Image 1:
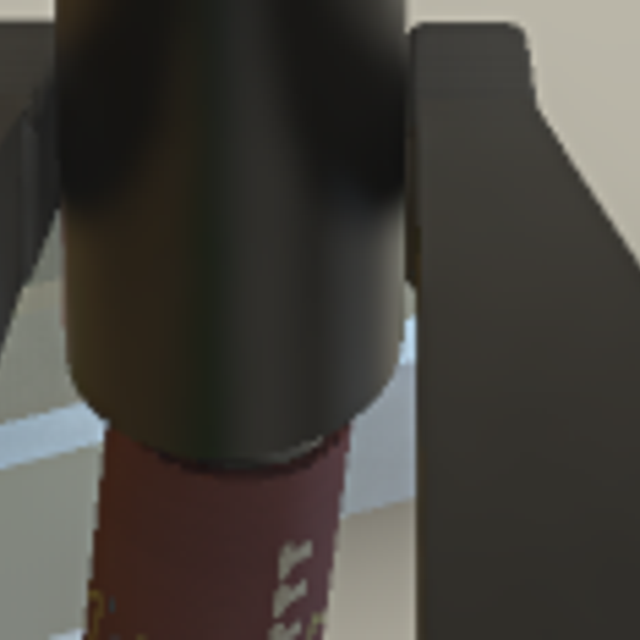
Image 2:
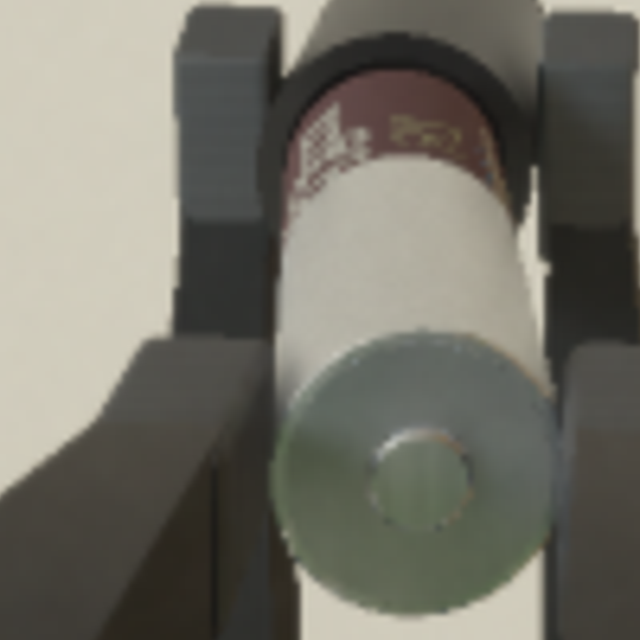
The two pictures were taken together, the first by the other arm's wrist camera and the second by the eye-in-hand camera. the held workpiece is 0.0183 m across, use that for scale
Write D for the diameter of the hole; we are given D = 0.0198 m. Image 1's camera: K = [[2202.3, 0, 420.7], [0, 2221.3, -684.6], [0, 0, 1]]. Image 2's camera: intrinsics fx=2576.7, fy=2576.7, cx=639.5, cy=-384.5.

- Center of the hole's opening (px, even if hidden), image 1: (235, 333)
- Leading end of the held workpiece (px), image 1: (234, 384)
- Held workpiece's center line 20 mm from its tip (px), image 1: (206, 607)
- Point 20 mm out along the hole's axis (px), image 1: (238, 563)
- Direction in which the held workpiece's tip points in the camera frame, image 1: [0.13, -0.96, -0.24]
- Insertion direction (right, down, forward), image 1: [0.01, -0.97, -0.24]
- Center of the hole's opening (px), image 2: (395, 169)
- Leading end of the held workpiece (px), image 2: (393, 173)
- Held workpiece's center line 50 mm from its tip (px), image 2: (411, 385)
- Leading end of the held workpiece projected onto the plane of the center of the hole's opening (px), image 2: (398, 155)
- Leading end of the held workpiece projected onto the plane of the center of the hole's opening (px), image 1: (233, 320)
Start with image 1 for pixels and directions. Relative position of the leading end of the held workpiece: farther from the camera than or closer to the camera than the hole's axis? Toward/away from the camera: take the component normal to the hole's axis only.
Farther
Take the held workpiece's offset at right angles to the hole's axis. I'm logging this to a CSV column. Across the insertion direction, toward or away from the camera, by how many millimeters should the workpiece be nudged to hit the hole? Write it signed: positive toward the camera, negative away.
1
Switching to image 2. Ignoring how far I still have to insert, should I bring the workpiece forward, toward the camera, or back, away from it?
I should bring it back.
